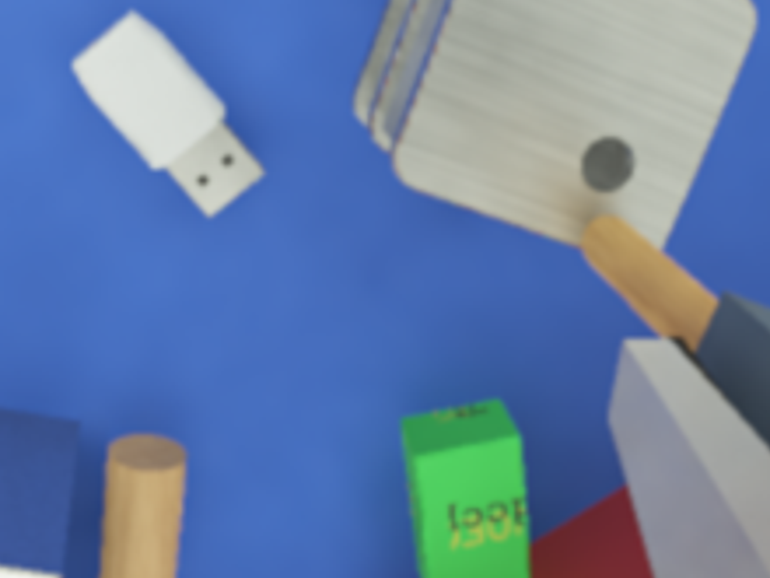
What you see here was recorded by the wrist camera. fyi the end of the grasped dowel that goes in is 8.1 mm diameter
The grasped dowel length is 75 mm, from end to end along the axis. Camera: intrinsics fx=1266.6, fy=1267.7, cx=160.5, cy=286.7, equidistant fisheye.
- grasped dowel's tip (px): [607, 241]
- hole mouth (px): [607, 164]
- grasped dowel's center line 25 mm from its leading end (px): [666, 297]
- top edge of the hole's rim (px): [610, 136]
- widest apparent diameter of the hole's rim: 58 px
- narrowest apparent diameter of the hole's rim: 53 px
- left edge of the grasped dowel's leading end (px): [581, 241]
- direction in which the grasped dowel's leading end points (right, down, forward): [0.02, -0.32, 0.95]
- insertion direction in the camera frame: [0.00, -0.35, 0.94]
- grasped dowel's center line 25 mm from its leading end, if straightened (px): [669, 303]
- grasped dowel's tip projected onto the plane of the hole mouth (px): [605, 239]

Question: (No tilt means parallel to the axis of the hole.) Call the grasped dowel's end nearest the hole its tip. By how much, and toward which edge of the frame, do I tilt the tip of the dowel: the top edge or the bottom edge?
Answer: 2° toward the top edge

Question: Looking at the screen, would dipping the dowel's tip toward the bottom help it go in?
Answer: No

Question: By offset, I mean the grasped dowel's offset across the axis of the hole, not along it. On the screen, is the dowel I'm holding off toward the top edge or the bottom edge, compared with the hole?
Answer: bottom

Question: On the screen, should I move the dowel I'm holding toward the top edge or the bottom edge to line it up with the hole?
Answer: top
